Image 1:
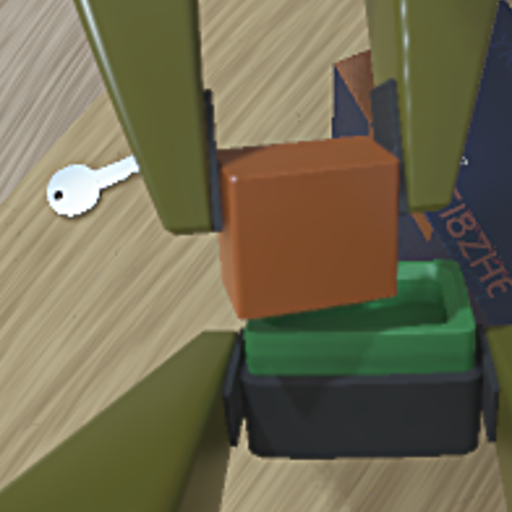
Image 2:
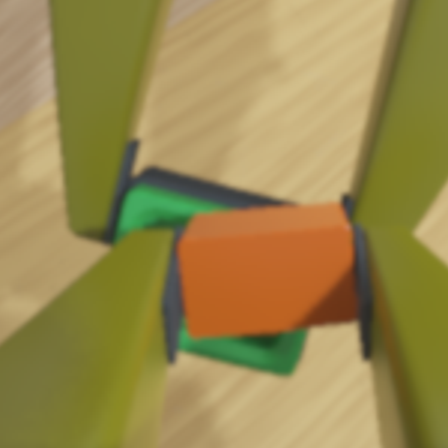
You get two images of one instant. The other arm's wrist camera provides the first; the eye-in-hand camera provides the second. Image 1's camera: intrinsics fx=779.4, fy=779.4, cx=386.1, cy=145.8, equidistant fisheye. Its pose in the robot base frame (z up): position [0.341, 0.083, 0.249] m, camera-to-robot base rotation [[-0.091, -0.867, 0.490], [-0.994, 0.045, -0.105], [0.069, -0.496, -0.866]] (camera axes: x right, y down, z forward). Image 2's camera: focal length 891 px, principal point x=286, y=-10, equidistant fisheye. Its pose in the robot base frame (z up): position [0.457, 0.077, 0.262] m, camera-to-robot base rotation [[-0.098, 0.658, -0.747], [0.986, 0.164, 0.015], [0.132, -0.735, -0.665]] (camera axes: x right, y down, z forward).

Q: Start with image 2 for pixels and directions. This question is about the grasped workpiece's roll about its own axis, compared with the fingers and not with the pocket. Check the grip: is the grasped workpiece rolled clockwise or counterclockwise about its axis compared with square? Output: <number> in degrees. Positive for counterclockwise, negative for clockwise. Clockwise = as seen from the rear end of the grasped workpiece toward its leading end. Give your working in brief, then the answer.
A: Across its leading end, its midline runs from x=196, y=257 to x=344, y=244
Square in the fingers, that would run from x=196, y=251 to x=344, y=249
So it's rolled about 4° counterclockwise
Answer: 4

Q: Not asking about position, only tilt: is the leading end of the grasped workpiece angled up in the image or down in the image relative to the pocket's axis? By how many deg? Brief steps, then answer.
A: Leading end at x=270, y=251
20 mm back along its center line: x=268, y=281
If it were straight, that would be at x=271, y=282
The difference has a component of 0.6 px up in the image
At about 6.83 px/mm, that's 0.6 / 6.83 = 0.1 mm
Its rear end leans asin(0.1 / 20) = 0° that way
Answer: 0 degrees

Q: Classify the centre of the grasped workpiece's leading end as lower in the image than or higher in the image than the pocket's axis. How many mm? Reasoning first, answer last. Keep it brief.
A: Leading end at x=270, y=251, pocket at x=211, y=288
Gap along the axis ≈ 6.4 mm
Pushed straight in, it lands at x=269, y=243
Its miss has a component of 45.1 px up in the image
Scale that way ≈ 5.68 px/mm
Offset = 45.1 / 5.68 = 7.9 mm
Answer: 7.9 mm higher

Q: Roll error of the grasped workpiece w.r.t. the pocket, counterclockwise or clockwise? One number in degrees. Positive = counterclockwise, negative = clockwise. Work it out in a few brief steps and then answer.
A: Across its leading end, its midline runs from x=196, y=257 to x=344, y=244
Matched to the pocket, that would run from x=198, y=232 to x=342, y=269
So it's rolled about 20° counterclockwise
Answer: 20
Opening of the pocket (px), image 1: x=360, y=293
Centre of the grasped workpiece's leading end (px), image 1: x=307, y=287
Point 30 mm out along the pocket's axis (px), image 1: x=355, y=118
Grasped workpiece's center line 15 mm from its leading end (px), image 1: x=304, y=194
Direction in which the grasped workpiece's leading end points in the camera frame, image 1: [-0.01, 0.96, 0.28]
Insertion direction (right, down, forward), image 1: [0.01, 0.96, 0.28]
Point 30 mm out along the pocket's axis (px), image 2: x=199, y=343
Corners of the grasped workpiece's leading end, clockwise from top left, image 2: x=191, y=214, x=340, y=200, x=348, y=286, x=201, y=299
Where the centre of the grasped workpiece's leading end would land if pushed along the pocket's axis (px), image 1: x=309, y=324
